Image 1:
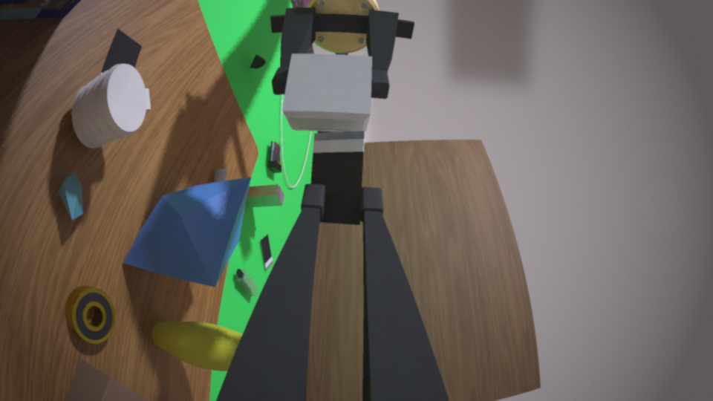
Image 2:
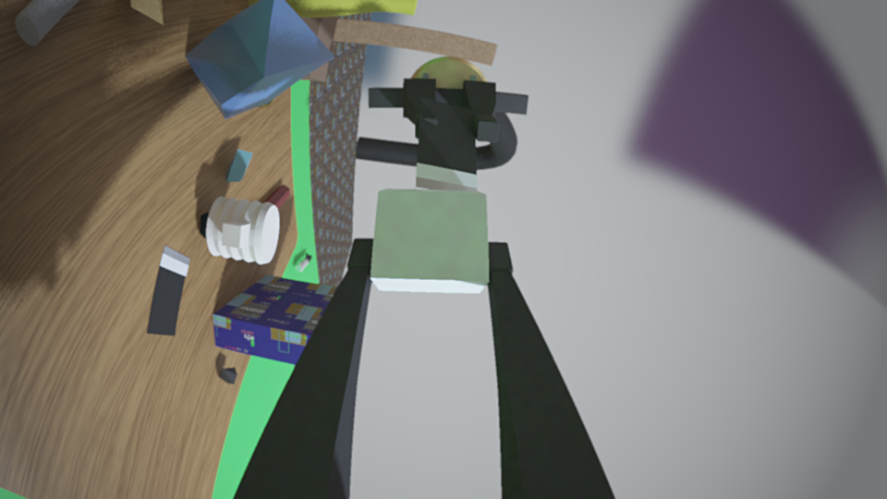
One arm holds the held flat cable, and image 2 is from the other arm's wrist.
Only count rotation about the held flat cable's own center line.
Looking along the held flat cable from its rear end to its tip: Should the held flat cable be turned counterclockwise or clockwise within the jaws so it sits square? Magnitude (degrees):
clockwise, 19.2 degrees
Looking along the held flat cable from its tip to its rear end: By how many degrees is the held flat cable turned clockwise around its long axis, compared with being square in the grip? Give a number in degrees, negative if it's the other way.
19.2
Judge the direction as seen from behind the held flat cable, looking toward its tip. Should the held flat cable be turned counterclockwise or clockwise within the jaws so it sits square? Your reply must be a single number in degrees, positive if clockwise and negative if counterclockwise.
19.2
